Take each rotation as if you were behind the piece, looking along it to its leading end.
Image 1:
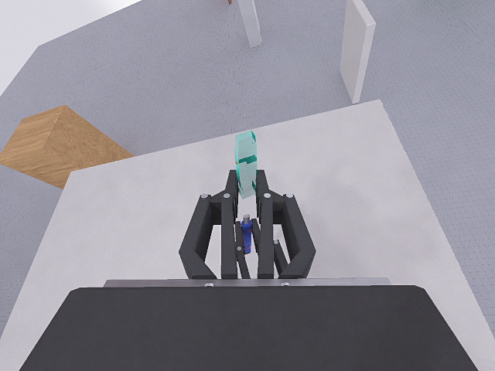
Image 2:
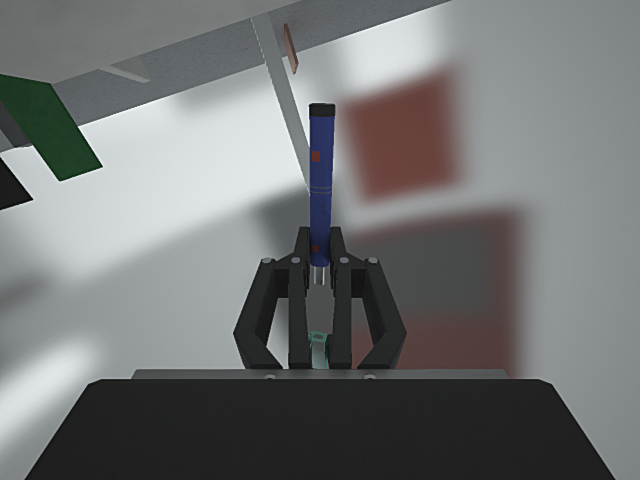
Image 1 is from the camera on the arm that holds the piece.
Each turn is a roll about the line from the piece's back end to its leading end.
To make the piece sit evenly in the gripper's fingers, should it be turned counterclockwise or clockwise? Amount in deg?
Clockwise, 24°
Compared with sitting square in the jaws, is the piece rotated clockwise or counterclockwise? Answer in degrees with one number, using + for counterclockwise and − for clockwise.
+24
